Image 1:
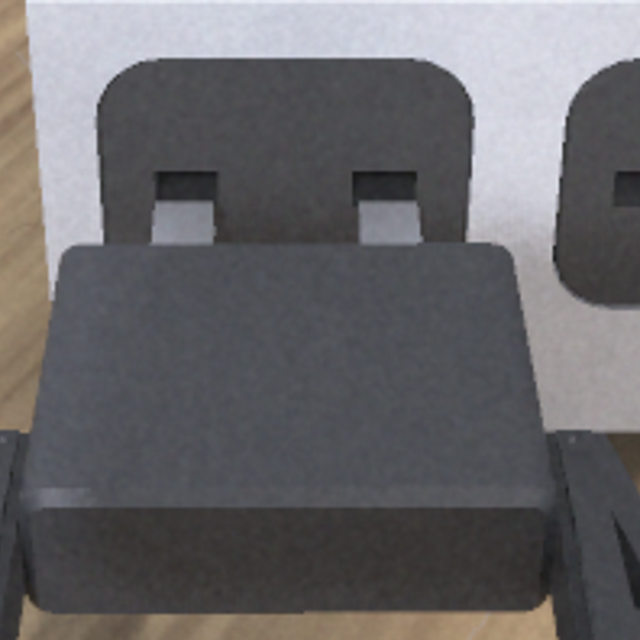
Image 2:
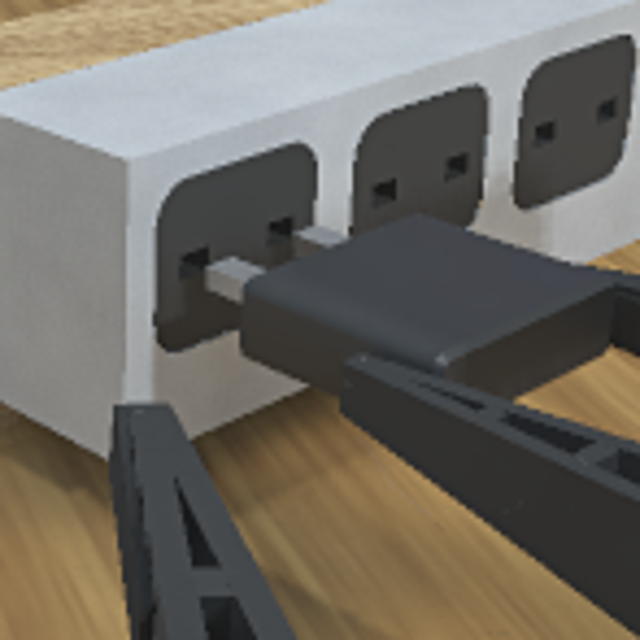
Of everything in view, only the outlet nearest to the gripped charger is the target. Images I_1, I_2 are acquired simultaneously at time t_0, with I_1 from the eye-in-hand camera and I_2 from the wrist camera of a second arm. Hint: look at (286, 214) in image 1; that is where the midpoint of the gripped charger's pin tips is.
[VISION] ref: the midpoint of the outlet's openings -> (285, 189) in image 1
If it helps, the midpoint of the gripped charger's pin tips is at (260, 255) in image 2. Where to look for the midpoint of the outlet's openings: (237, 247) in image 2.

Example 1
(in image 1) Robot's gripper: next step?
It's lined up and straight, so slide it straight in.
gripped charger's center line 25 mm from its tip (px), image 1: (286, 352)
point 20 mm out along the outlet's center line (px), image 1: (285, 293)
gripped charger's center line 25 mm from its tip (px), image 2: (375, 298)
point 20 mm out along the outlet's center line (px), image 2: (325, 281)
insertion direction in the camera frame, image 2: [-0.61, -0.28, 0.74]
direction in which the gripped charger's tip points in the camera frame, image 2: [-0.61, -0.28, 0.74]
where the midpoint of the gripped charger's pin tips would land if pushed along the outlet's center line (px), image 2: (238, 246)
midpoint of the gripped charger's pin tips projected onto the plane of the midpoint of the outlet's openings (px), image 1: (286, 188)
